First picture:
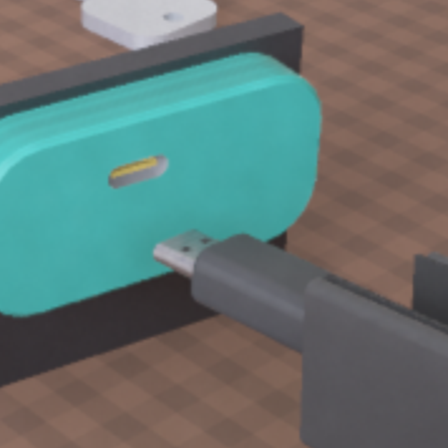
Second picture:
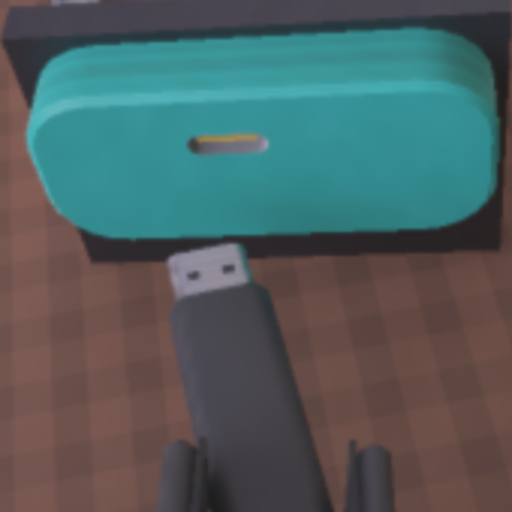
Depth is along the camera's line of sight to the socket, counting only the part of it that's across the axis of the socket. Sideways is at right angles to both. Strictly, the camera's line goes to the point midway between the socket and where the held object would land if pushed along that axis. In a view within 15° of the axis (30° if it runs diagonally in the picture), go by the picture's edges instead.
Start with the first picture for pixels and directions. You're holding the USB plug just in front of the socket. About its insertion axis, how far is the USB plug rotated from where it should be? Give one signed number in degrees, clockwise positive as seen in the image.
+7°

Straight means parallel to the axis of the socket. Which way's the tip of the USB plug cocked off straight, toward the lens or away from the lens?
Toward

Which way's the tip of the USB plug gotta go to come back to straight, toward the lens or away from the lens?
Away

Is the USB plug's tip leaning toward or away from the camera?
It's leaning toward the camera.

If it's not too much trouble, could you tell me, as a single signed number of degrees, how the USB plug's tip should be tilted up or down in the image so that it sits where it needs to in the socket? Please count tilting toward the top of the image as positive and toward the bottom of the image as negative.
+12°

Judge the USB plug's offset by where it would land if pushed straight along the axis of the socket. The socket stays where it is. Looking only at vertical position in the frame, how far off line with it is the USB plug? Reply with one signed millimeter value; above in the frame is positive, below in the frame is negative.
-4.1 mm

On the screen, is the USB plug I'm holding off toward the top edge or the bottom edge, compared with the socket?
bottom

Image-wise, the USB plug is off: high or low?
Low
